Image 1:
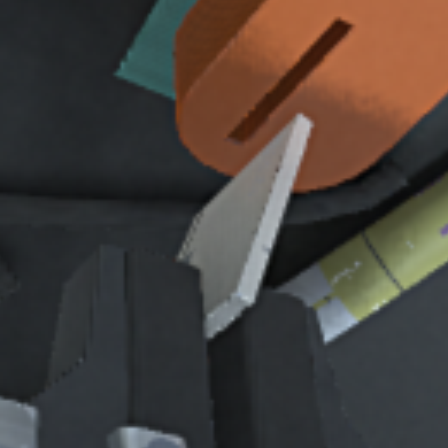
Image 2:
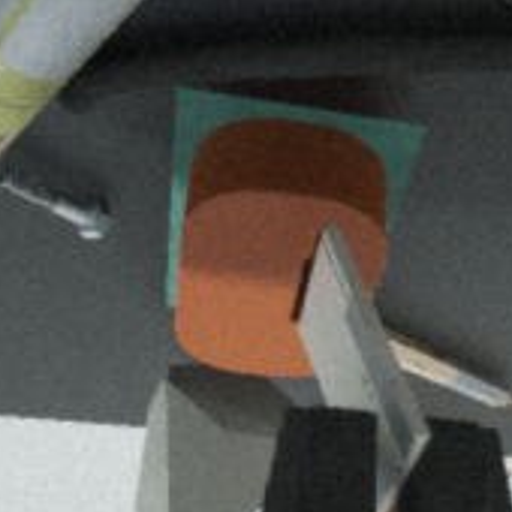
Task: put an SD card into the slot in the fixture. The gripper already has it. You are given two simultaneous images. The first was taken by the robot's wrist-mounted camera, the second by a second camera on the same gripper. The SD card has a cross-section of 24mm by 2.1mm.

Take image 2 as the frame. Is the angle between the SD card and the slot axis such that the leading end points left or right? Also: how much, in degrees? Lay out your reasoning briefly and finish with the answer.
Leading end at (316, 280)
30 mm back along its center line: (393, 466)
If it were straight, that would be at (306, 475)
The difference has a component of 87.6 px right
At about 7.95 px/mm, that's 87.6 / 7.95 = 11.0 mm
Its back end leans asin(11.0 / 30) = 22° that way, so its leading end points left
So: Left, 22 degrees
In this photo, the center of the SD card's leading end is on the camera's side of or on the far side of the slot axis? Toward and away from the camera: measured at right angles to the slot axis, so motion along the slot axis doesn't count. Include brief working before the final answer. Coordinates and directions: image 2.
Image 2: leading end at (316, 280), slot at (309, 280)
Image 1: leading end at (251, 171), slot at (288, 86)
Let g be the gap along the axis, d the offset away from image 2's camera, and s the offset to the right in image 2
s ≈ 1.0 mm
In image 2 it looks -0.1 mm out along the axis: 0.81 g + 0.59 d = -0.1
In image 1 it looks 10.2 mm out along the axis: 0.72 g - 0.57 d - 0.4 s = 10.2
Solving: g = 7.0 mm, d = -9.8 mm
So: Camera's side
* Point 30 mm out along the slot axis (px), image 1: (319, 278)
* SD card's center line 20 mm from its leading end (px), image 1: (211, 276)
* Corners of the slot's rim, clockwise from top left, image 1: (337, 20), (354, 28), (243, 145), (227, 138)
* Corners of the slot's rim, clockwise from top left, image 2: (313, 229), (331, 232), (306, 323), (289, 321)
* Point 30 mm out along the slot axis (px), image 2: (299, 457)
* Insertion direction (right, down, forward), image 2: [0.02, -0.84, 0.54]
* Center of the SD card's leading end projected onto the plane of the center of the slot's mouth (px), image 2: (318, 241)
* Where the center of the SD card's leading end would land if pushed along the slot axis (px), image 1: (247, 131)
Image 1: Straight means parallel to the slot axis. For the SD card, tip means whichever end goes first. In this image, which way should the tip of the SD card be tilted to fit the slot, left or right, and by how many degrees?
Left, 17 degrees
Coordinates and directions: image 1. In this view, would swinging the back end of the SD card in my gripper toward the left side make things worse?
Yes
